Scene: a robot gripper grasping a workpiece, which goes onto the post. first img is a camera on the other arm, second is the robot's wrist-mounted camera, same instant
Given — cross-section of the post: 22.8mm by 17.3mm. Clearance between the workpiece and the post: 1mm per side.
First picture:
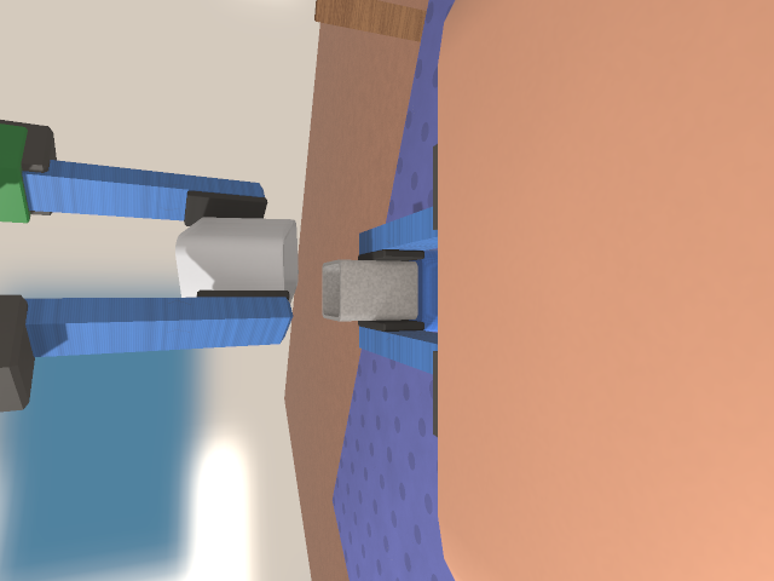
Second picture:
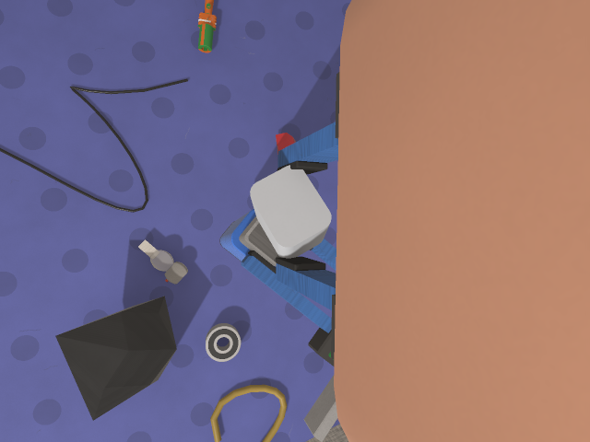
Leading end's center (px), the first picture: [291, 264]
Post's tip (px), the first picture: [330, 290]
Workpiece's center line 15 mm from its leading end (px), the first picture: [239, 263]
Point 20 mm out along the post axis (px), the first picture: [261, 290]
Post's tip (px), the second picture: [273, 239]
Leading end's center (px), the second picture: [289, 224]
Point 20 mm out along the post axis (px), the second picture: [283, 238]
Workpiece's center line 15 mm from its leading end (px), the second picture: [290, 214]
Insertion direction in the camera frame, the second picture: [-0.26, 0.06, 0.96]
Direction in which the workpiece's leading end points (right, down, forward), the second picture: [-0.02, 0.27, 0.96]
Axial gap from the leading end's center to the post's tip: 12 mm
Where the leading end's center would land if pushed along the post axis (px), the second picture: [283, 226]
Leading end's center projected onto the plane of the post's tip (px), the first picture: [330, 264]

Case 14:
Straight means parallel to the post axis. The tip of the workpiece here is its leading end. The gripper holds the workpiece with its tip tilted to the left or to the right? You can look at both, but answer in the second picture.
The tip is tilted to the right.

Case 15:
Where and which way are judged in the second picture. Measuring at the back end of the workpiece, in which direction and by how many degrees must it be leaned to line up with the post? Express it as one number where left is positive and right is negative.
-14°

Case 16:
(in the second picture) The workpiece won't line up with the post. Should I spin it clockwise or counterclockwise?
Spin it 23° counterclockwise.

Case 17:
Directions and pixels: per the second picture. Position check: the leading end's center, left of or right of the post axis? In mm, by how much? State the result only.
5 mm right

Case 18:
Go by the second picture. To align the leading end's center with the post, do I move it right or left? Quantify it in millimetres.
5 mm left

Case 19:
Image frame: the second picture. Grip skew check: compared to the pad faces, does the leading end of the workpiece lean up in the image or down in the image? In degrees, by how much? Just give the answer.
17 degrees down

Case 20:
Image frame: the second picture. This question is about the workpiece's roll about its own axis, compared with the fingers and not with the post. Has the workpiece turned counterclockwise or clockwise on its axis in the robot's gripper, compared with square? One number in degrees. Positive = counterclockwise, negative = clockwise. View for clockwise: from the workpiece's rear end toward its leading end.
+31

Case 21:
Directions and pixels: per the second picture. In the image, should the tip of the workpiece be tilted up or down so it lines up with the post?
up

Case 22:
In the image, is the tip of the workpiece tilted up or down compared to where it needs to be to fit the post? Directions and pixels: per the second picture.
down

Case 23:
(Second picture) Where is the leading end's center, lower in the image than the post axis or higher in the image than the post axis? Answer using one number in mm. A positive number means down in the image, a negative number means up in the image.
-6

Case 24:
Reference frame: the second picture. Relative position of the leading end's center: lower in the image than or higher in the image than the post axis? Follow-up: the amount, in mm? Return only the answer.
6 mm higher

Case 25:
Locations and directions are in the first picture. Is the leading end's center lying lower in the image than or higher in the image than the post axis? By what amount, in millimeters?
8 mm higher

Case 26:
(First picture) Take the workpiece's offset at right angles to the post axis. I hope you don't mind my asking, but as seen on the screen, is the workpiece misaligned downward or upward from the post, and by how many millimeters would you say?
Upward, 8 mm
